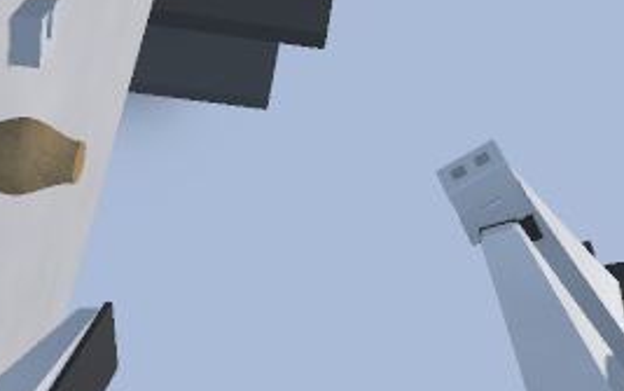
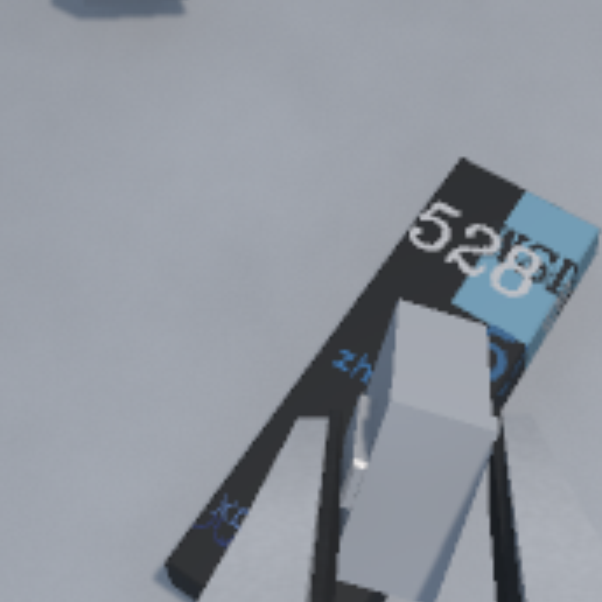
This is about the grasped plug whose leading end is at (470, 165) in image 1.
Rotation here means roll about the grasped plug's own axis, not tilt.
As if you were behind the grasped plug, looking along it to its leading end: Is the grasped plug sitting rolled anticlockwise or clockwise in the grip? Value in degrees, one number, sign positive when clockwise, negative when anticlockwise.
18
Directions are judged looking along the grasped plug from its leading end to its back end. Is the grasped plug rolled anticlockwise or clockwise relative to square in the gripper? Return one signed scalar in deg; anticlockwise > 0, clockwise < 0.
18
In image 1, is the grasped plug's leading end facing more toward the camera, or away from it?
toward
